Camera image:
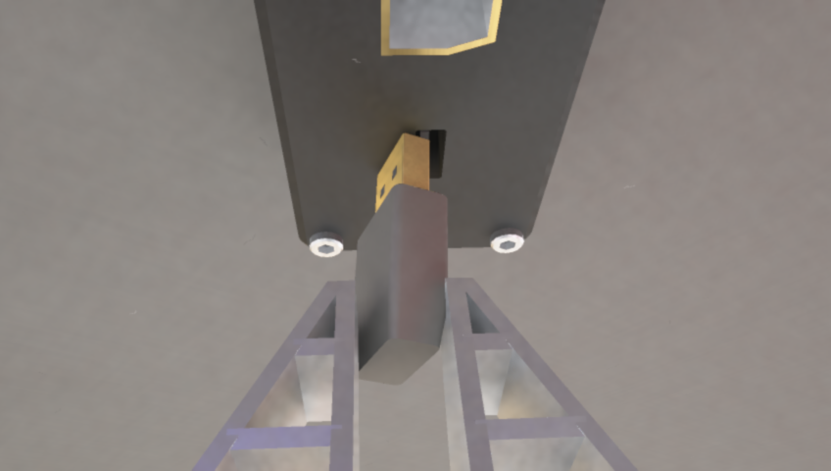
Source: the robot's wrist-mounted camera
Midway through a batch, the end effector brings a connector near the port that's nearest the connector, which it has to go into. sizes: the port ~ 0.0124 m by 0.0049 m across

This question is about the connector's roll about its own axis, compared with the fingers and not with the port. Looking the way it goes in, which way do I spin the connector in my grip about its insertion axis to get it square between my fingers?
Counterclockwise
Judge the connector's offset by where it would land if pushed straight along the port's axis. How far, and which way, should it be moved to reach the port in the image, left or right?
4.3 mm right
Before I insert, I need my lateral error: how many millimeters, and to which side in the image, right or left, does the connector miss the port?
4.3 mm, left
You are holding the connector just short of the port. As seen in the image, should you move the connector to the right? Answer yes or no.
Yes
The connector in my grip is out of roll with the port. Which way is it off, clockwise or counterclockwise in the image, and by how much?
Clockwise, by 21°.
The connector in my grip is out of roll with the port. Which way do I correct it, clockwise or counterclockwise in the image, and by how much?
Counterclockwise, by 21°.
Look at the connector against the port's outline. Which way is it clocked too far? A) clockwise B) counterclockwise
A
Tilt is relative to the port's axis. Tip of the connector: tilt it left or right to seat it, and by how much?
Left by 4°
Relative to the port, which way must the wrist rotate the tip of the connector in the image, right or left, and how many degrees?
Left, 4 degrees
